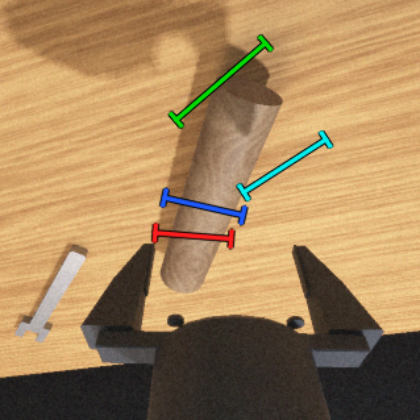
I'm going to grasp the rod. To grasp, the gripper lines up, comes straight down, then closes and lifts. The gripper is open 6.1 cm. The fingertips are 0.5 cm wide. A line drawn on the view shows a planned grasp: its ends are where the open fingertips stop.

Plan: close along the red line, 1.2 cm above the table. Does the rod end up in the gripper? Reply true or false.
true
